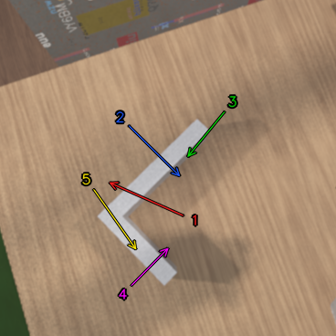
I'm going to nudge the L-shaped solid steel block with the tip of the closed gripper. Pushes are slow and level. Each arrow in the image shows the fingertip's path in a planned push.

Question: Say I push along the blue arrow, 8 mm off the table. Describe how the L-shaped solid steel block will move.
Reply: It slides, and turns clockwise by about 40° (seen from above).
